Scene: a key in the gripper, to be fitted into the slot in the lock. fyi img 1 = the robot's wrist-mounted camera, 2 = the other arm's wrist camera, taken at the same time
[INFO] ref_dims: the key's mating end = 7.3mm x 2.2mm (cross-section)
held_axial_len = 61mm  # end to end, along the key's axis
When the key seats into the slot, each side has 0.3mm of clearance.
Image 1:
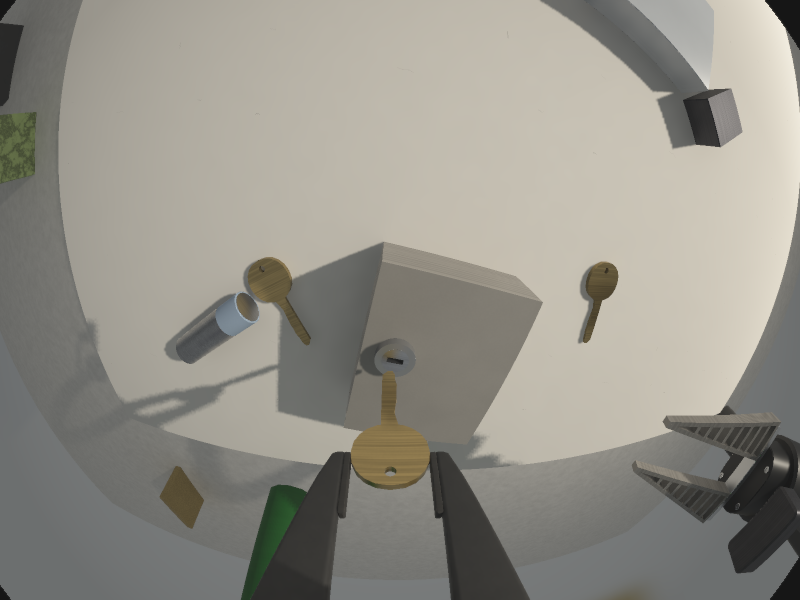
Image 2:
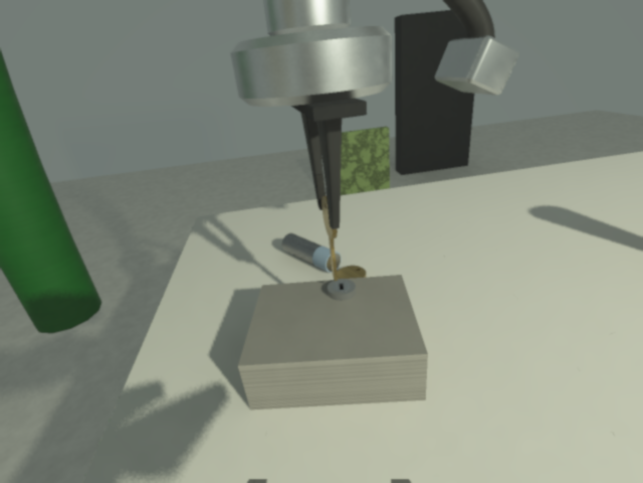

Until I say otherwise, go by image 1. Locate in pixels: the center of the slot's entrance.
(395, 361)
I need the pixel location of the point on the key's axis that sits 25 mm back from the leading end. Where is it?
(390, 410)
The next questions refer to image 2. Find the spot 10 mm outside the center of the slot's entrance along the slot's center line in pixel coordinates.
(340, 274)
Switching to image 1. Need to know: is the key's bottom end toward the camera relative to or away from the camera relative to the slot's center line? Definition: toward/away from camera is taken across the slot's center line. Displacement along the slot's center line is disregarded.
away
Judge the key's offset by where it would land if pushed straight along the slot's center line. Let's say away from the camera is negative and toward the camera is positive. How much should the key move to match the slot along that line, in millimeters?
+3.3 mm
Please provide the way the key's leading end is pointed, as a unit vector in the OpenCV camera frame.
[0.00, -0.42, 0.91]
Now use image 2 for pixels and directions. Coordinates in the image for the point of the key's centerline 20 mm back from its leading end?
(332, 255)
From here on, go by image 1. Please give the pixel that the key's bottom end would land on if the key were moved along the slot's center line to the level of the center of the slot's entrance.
(390, 366)
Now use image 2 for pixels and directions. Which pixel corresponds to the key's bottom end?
(335, 279)
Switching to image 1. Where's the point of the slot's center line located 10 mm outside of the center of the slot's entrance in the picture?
(395, 373)
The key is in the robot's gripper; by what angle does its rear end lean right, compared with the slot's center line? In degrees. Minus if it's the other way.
0
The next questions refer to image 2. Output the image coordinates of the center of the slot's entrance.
(341, 286)
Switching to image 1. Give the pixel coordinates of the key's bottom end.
(390, 372)
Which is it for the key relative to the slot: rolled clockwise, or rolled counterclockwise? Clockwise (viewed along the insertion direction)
counterclockwise
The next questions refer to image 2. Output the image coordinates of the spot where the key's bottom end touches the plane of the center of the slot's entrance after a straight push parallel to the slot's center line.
(336, 285)
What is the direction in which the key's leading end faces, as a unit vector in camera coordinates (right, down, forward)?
[0.10, 0.88, 0.46]
